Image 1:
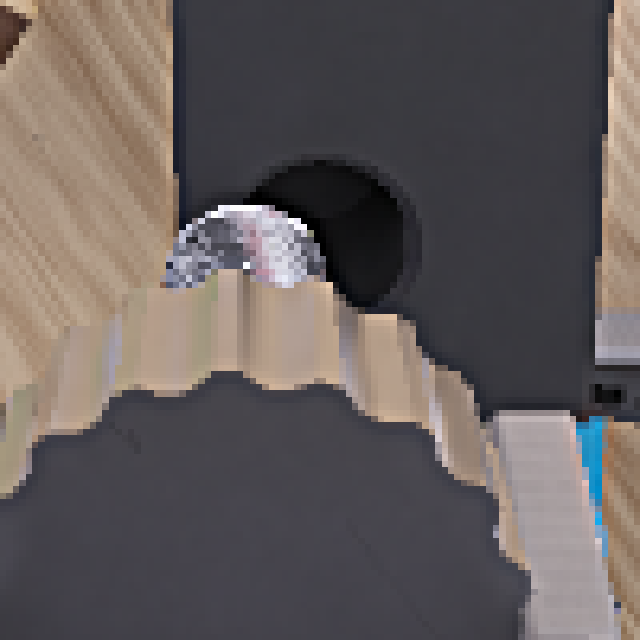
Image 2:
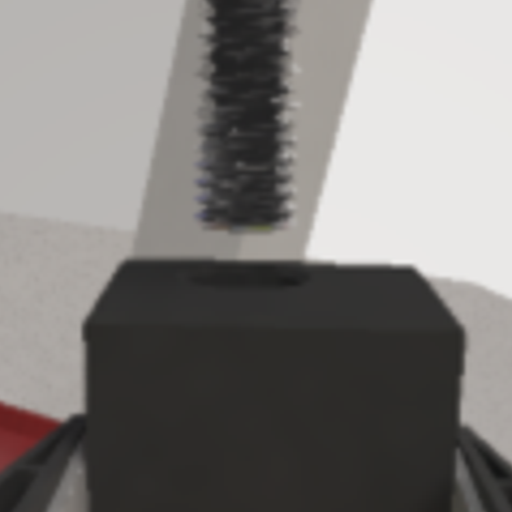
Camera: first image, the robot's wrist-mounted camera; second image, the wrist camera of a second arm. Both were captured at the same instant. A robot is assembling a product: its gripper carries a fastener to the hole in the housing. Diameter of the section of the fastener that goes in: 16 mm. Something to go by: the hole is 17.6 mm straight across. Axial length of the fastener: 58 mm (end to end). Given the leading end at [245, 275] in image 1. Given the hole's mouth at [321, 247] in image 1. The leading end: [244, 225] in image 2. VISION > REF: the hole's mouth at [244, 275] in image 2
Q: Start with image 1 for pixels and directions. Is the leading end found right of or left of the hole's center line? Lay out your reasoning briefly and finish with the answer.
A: Leading end at [245, 275], hole at [321, 247]
Gap along the axis ≈ 6.4 mm
Pushed straight in, it lands at [245, 249]
Its miss has a component of 76.0 px left
Scale that way ≈ 10.0 px/mm
Offset = 76.0 / 10.0 = 7.6 mm
Answer: Left
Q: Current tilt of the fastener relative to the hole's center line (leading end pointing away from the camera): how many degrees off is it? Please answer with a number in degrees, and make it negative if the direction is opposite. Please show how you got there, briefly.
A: Leading end at [245, 275]
50 mm back along its center line: [242, 563]
If it were straight, that would be at [242, 563]
The difference has a component of 0.0 px towards the camera
At about 12.41 px/mm, that's 0.0 / 12.41 = 0.0 mm
Its back end leans asin(0.0 / 50) = 0° that way
Answer: 0
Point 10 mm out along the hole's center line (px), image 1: [325, 289]
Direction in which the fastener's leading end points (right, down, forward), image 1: [0.07, -0.29, 0.95]
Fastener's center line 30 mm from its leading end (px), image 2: [248, 18]
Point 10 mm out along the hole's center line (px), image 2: [245, 208]
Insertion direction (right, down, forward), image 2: [-0.03, 0.94, 0.34]
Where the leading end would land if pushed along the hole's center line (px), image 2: [243, 266]
